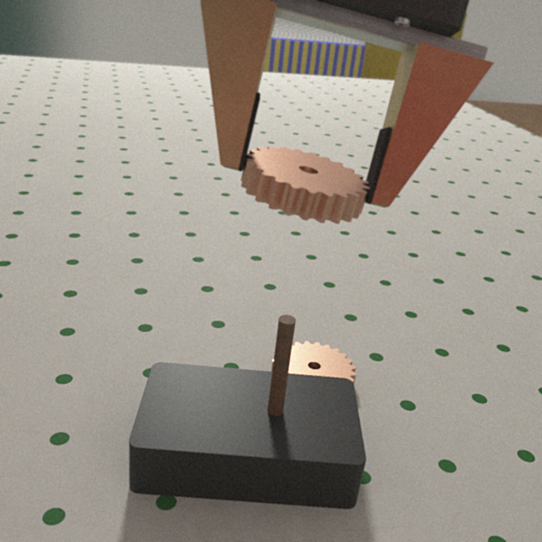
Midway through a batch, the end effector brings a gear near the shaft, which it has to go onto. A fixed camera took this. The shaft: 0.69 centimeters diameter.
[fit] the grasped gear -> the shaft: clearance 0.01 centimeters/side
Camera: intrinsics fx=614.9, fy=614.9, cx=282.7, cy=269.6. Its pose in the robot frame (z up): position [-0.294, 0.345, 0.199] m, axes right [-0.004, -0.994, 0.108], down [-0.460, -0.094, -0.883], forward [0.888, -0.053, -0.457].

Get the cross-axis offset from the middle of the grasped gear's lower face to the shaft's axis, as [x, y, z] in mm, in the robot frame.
[0.7, -0.8, 0.0]
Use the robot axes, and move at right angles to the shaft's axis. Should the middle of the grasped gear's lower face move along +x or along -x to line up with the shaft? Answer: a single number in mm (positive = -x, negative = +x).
-0.7
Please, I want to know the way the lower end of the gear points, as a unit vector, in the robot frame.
[0.01, 0.14, -0.99]
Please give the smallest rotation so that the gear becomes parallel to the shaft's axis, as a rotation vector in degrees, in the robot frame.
[-8, 1, 0]
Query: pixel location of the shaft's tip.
(287, 319)
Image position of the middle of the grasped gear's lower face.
(301, 195)
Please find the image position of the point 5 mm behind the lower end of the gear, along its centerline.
(305, 182)
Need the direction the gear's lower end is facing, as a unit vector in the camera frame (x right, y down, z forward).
[-0.24, 0.86, 0.45]
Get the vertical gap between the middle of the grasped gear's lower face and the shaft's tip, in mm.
52.4
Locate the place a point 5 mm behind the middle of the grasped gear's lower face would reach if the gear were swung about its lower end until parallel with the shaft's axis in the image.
(303, 181)
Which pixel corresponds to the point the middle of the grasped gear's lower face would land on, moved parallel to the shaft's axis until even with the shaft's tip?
(285, 320)
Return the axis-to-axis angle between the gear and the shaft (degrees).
7.8
